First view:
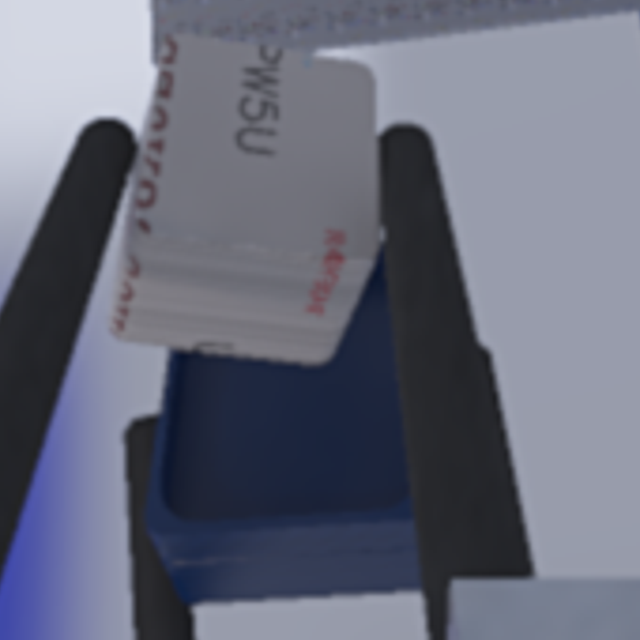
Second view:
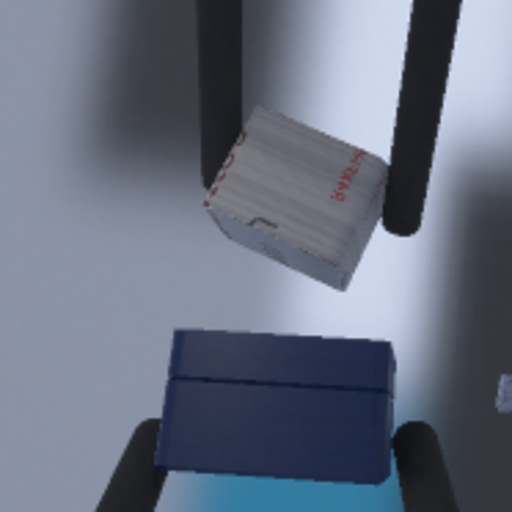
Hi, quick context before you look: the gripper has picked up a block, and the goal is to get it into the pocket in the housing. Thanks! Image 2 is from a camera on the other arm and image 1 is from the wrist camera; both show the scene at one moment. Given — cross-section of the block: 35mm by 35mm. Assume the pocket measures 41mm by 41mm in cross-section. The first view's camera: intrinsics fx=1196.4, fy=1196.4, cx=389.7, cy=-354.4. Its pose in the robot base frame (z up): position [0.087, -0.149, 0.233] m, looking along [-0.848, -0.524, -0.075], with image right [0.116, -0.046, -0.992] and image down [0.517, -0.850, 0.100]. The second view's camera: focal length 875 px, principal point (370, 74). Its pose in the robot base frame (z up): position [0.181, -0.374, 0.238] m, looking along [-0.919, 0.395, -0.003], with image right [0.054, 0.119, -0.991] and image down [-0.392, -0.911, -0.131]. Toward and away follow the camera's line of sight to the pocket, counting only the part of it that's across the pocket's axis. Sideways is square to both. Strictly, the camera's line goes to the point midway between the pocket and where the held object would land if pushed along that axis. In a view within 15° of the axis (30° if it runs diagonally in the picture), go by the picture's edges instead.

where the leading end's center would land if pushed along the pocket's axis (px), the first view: (253, 320)
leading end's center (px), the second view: (276, 250)
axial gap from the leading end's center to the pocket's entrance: 22.8 mm
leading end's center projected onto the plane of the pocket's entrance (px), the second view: (266, 349)
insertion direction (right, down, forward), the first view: [0.10, 0.84, 0.53]
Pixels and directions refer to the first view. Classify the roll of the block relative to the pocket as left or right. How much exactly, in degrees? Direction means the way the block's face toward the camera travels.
1° right
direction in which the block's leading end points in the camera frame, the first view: [-0.26, 0.83, 0.49]
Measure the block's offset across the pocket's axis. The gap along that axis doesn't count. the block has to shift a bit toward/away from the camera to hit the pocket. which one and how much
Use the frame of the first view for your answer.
toward, 11.4 mm
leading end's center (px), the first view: (230, 243)
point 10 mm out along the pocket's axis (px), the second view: (298, 300)
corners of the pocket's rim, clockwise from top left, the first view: (188, 262), (415, 246), (423, 507), (153, 524)
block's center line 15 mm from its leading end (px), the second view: (304, 196)
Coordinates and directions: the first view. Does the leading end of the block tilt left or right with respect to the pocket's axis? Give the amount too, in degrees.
20° left
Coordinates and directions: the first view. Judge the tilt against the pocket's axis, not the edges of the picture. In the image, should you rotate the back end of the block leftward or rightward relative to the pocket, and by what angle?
Leftward, 20°
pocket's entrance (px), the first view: (295, 373)
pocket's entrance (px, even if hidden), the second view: (294, 346)
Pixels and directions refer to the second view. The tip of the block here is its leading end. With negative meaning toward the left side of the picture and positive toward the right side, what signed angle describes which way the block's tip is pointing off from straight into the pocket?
-21°
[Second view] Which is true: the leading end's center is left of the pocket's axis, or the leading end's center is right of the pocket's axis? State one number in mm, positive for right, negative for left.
-6.1
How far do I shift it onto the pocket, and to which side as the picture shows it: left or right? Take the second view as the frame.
6.1 mm to the right
